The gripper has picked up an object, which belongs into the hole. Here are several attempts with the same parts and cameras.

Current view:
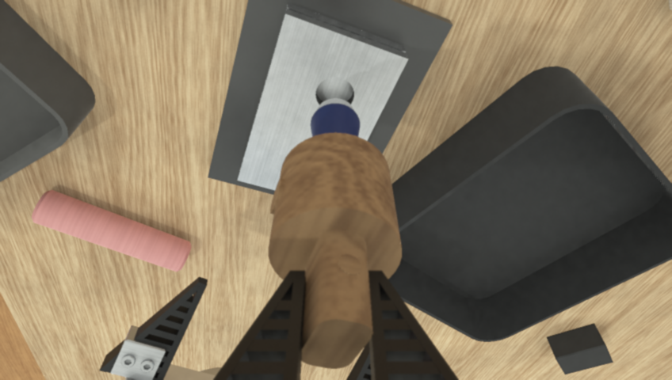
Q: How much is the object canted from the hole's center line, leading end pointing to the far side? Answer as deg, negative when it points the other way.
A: 0.7
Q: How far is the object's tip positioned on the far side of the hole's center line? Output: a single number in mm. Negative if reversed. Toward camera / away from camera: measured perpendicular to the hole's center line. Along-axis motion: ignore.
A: -5.2
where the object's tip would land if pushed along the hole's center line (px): (334, 85)

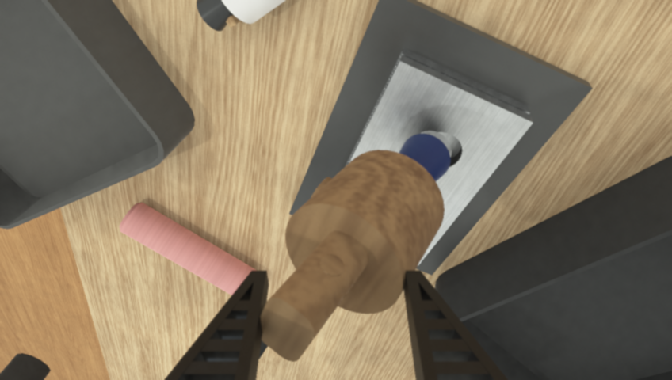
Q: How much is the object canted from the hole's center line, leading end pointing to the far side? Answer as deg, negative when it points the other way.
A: 5.7
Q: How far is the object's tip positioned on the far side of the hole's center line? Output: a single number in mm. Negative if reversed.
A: -4.6
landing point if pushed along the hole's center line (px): (432, 141)

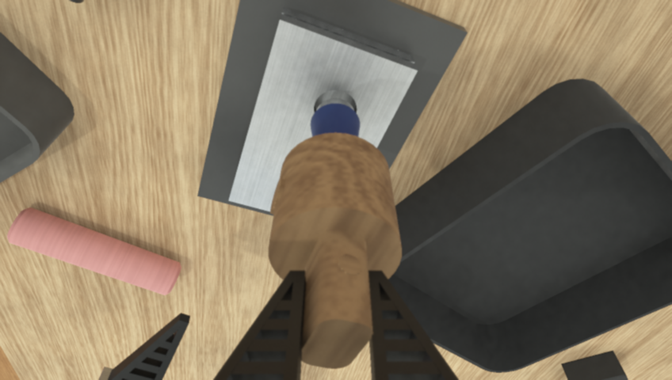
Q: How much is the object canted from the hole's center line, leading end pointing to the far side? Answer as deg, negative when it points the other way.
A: 0.0
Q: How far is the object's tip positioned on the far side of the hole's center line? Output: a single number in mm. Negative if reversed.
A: 0.0
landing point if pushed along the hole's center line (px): (335, 109)

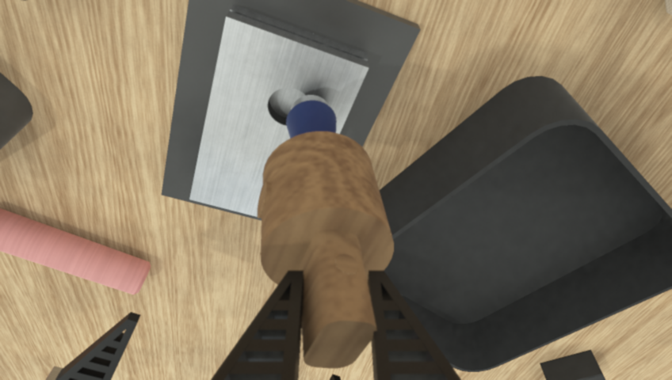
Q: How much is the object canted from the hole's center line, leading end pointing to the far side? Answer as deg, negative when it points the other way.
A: -0.2
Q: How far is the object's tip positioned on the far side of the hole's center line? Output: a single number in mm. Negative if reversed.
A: -2.1
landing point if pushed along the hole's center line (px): (310, 106)

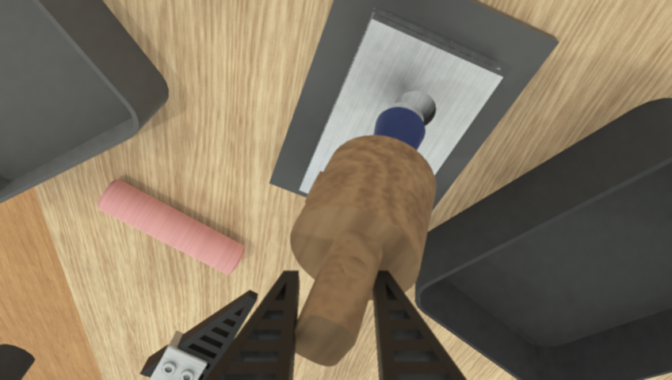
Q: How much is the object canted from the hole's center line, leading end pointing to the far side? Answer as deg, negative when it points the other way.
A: 0.0
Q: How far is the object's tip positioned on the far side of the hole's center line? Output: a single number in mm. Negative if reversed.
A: -2.2
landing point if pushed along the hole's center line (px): (404, 105)

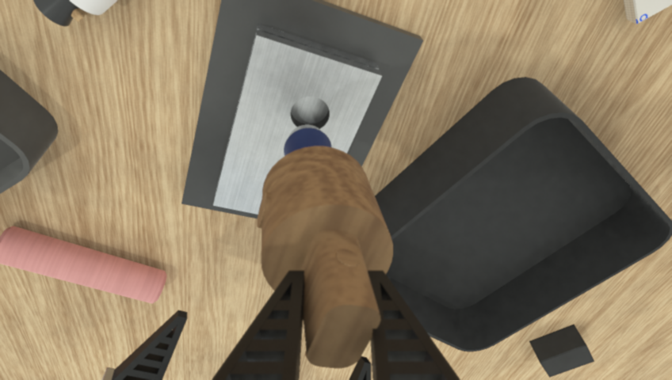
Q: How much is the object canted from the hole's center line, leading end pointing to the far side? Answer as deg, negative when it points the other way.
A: 6.9
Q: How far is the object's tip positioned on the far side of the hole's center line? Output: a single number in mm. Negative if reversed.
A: 1.8
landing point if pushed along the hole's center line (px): (304, 118)

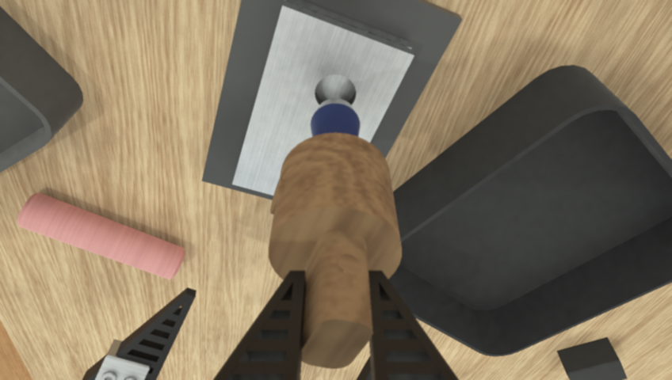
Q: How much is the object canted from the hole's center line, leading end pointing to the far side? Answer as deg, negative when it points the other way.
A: 0.0
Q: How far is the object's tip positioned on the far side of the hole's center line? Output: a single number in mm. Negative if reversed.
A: 1.7
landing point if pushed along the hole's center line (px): (335, 97)

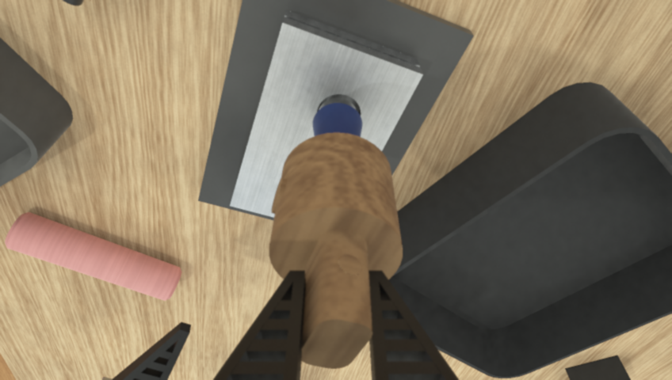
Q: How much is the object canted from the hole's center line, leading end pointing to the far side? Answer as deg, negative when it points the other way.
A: -0.1
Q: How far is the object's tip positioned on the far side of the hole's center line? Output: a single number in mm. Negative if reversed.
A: 0.2
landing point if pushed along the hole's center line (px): (337, 114)
